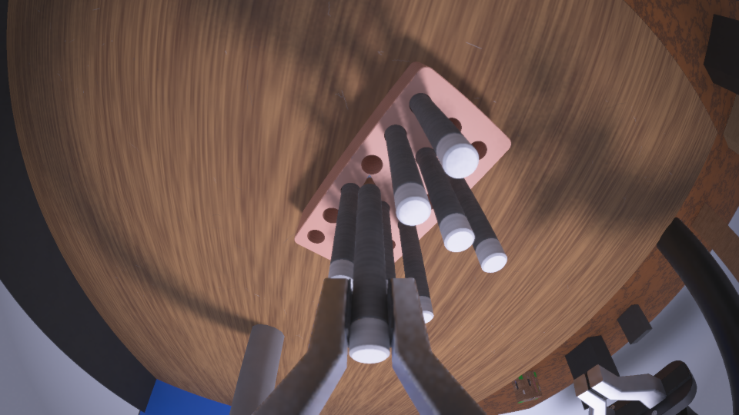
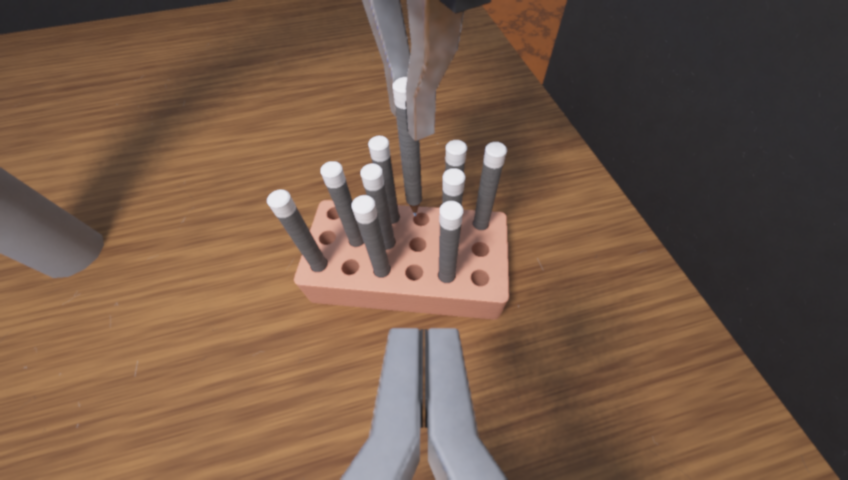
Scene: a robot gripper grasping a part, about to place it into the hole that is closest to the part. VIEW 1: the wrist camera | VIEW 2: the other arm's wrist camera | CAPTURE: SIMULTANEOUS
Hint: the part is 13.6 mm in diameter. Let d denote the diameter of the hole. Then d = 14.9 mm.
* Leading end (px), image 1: (369,175)
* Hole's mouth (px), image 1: (372,164)
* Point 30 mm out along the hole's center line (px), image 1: (372,186)
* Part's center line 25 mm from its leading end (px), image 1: (369,195)
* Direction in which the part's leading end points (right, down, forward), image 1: [0.00, -0.56, 0.83]
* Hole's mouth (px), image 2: (421,219)
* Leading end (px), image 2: (415,215)
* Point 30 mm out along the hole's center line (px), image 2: (420,197)
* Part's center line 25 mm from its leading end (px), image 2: (413,196)
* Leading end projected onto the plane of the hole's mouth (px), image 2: (415,220)
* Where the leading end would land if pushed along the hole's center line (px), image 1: (369,170)
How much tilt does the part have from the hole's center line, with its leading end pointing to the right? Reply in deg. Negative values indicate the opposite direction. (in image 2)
0
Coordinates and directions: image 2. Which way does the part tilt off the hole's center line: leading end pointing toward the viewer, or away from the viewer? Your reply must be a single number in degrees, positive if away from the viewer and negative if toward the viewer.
0
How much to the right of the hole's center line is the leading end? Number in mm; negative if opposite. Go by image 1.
-1.8
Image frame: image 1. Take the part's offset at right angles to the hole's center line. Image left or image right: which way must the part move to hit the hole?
Image right
